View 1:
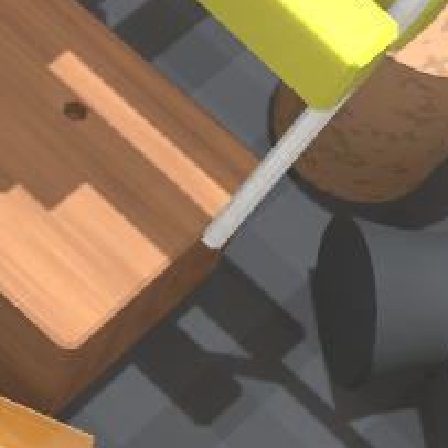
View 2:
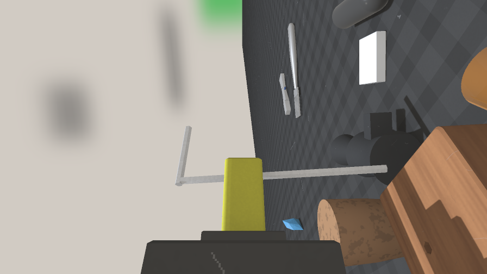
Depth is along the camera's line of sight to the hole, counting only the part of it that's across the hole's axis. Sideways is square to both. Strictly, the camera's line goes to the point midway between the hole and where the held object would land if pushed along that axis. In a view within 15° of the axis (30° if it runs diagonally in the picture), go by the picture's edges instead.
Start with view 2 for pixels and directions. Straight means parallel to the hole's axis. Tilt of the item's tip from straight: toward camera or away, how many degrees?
Toward, 9°
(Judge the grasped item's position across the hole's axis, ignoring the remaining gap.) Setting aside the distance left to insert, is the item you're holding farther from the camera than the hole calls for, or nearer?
Farther
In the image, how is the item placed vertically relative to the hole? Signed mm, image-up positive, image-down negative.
+28.1 mm
